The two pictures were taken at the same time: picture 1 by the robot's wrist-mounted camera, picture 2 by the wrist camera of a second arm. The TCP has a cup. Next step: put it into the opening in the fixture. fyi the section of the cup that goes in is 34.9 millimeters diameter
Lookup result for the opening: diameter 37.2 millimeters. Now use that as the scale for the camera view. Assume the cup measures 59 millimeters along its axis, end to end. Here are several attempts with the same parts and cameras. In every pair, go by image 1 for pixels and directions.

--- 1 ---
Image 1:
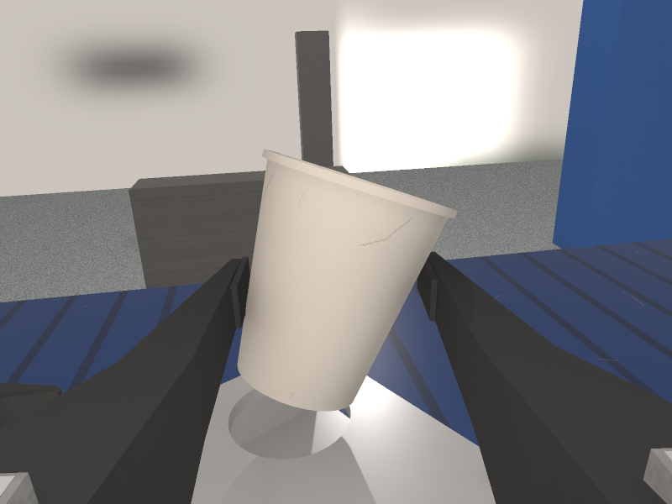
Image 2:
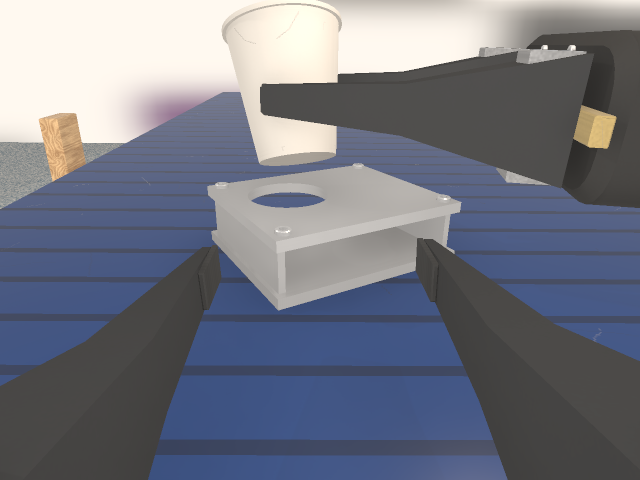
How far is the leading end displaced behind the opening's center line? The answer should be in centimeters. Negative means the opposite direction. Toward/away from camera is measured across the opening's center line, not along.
-0.43
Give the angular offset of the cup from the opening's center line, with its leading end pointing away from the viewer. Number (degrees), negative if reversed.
-9

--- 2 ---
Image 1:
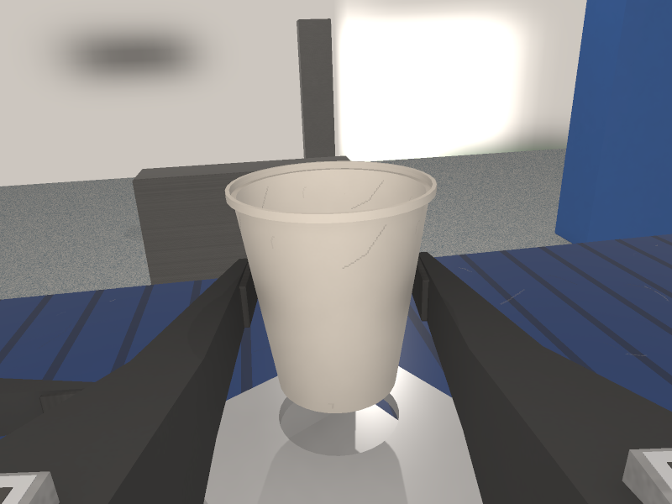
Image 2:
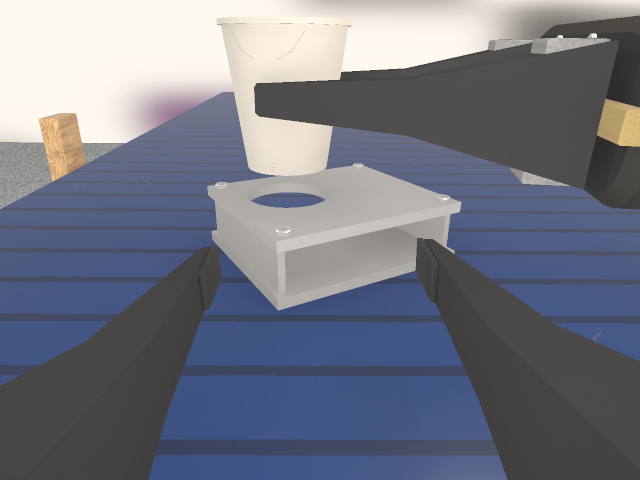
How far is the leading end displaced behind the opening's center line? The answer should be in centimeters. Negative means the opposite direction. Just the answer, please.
0.00
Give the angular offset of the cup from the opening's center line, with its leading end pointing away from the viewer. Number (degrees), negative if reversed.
0

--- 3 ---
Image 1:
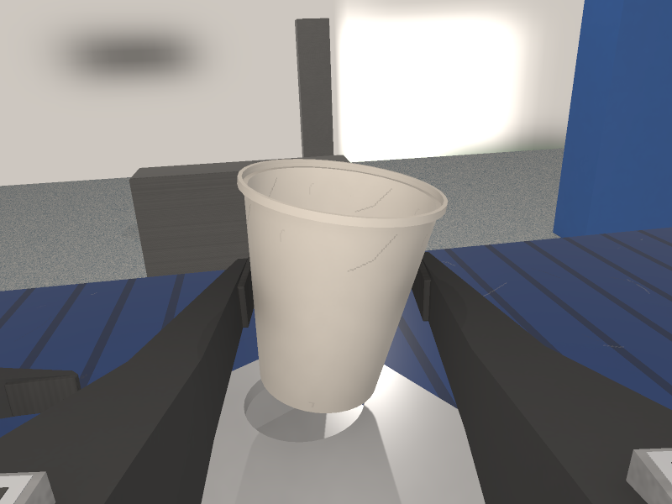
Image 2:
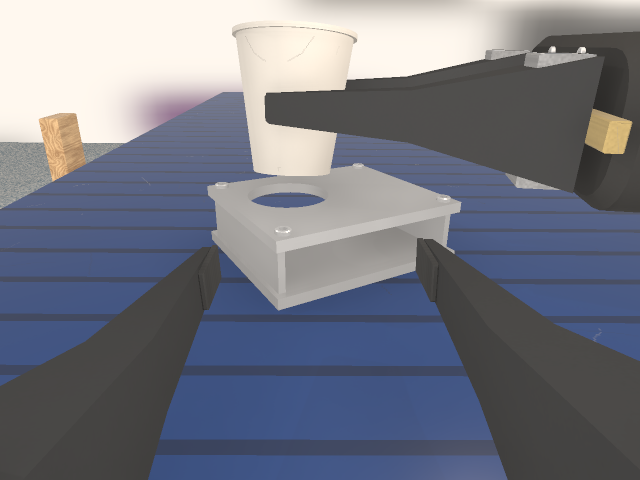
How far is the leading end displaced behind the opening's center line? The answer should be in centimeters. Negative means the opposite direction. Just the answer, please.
-0.12
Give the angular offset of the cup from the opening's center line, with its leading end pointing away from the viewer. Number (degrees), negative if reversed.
1

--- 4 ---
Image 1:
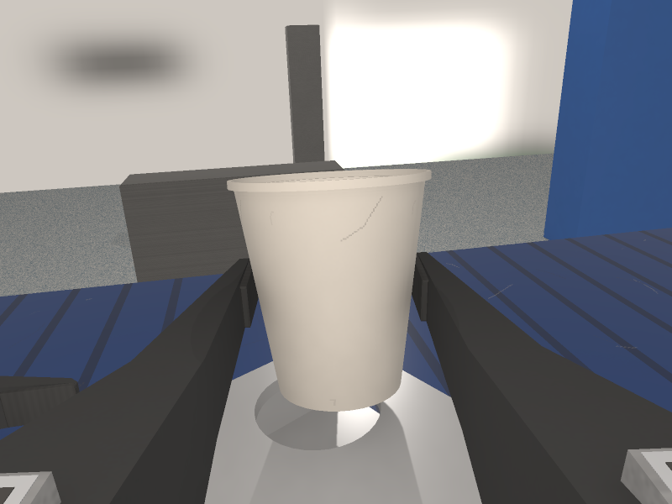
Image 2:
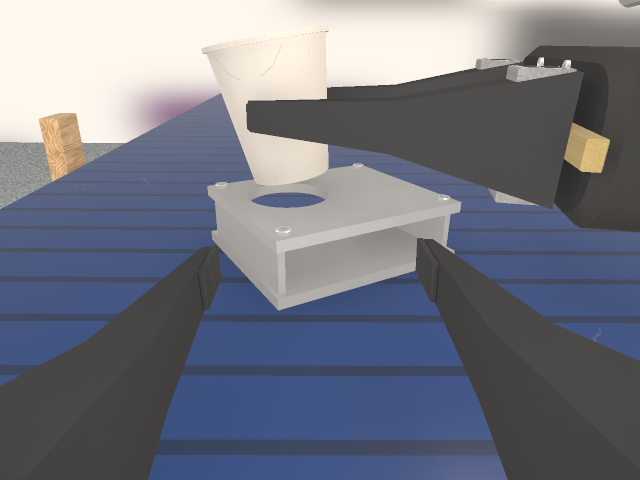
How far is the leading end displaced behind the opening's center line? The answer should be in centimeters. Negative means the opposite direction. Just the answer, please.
-0.03
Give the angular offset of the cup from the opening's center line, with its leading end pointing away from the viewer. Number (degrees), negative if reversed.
-10

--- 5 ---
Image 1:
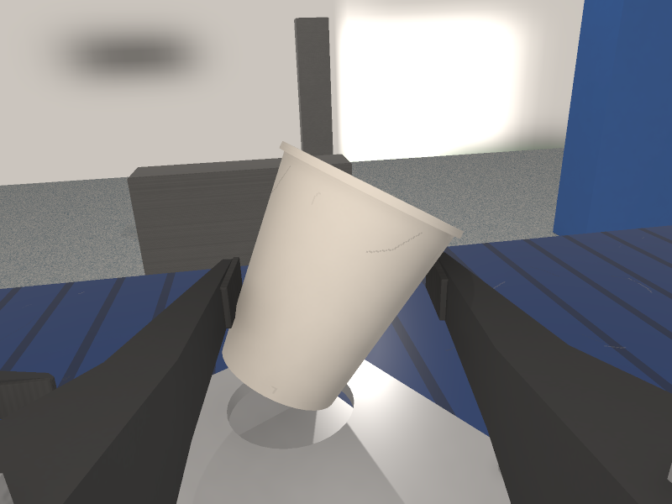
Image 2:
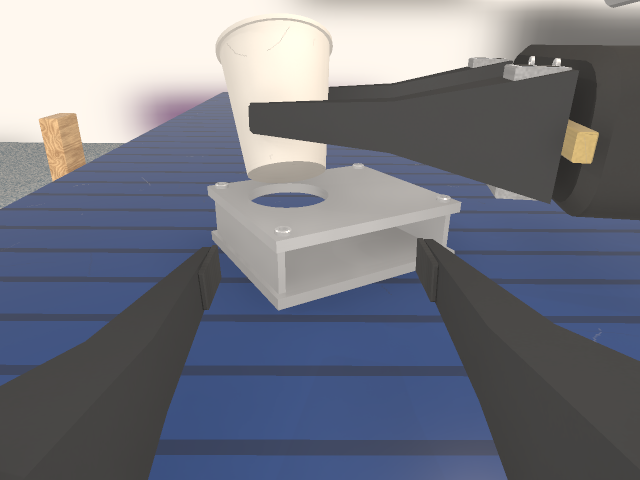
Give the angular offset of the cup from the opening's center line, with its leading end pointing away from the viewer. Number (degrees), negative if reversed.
-8

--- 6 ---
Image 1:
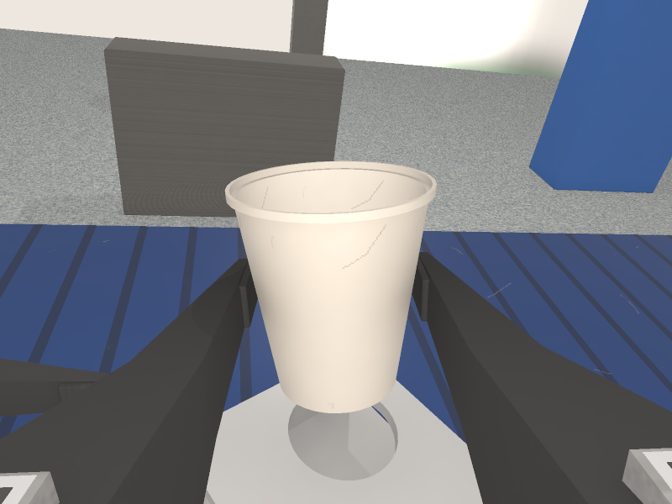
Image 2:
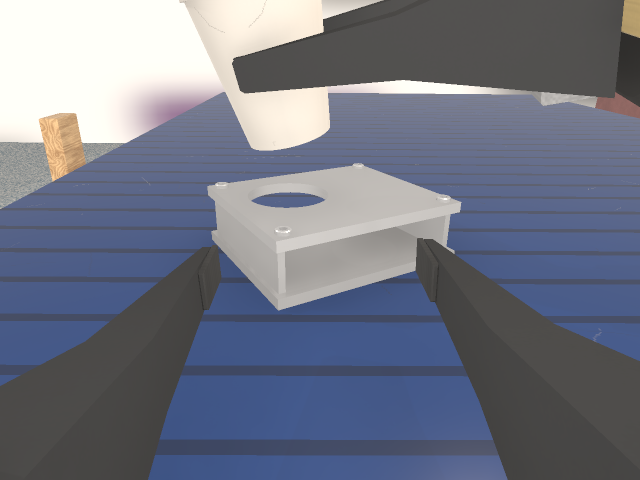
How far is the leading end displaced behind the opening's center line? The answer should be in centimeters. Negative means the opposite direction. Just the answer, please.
-0.33
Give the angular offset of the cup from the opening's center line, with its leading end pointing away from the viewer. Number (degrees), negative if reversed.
-10
